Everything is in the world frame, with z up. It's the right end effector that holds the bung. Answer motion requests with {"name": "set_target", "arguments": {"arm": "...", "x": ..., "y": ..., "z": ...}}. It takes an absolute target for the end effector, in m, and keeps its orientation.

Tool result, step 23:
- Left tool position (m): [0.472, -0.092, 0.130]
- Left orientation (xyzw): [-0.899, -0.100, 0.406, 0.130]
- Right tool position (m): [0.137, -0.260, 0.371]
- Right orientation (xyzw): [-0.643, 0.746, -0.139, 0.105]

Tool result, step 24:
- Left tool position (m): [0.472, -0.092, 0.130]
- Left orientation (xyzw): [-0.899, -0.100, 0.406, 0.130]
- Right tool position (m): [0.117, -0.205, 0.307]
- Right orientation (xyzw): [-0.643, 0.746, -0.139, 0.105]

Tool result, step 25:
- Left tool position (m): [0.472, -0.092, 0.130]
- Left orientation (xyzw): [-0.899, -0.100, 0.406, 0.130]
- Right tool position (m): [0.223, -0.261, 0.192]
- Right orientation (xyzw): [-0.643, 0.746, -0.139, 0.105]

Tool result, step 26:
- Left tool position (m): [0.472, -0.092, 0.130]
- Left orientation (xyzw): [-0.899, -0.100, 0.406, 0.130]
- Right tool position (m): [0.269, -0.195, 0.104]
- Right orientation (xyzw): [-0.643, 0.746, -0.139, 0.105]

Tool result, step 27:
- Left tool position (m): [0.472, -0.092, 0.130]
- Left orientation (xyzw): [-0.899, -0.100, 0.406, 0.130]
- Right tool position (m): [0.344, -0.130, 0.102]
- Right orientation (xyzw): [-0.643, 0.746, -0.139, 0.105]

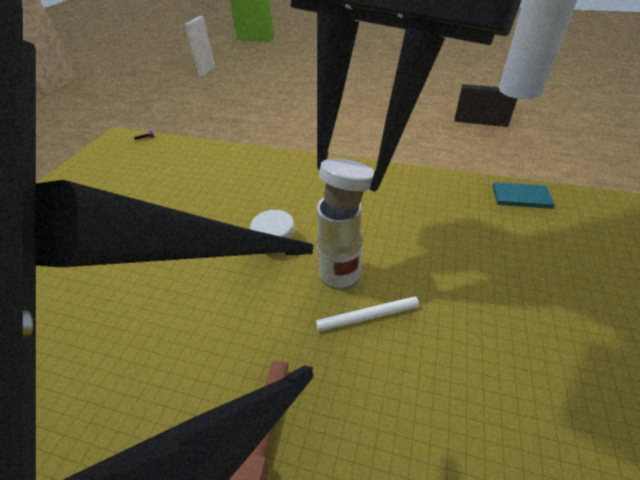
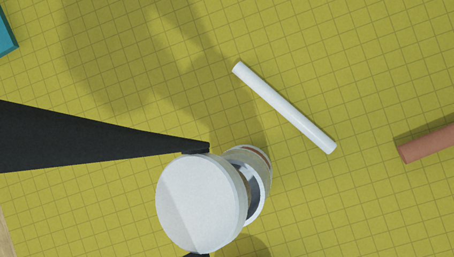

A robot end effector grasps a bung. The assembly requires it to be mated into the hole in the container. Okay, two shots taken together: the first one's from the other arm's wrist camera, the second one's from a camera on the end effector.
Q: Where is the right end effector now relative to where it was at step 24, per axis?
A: [0.227, 0.075, -0.205]

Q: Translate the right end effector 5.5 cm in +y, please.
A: {"name": "set_target", "arguments": {"arm": "right", "x": 0.344, "y": -0.075, "z": 0.102}}
